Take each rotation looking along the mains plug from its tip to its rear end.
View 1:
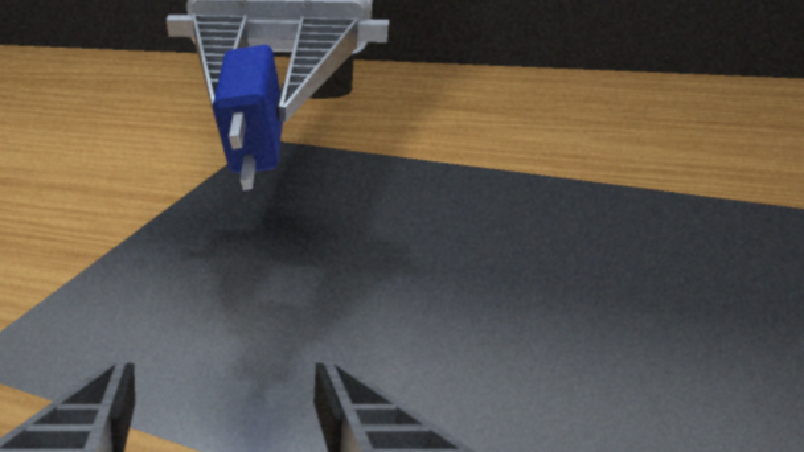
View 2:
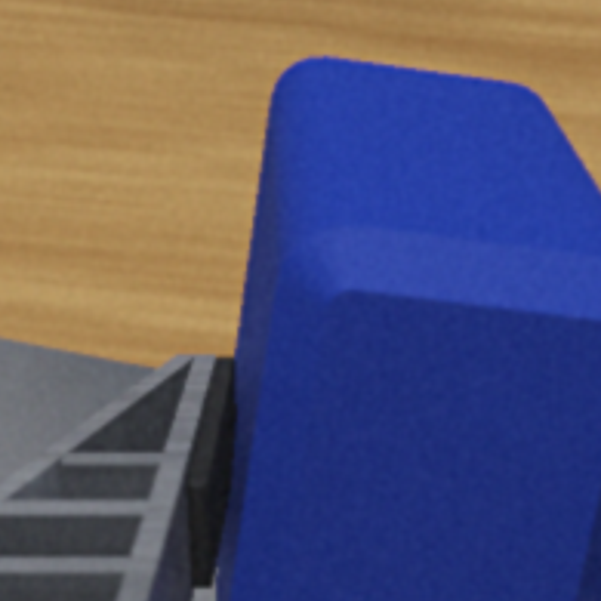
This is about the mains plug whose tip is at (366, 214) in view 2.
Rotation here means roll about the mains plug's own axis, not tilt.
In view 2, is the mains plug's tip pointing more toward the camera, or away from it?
away

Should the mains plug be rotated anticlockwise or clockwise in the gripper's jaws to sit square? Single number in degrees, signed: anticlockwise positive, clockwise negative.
-9
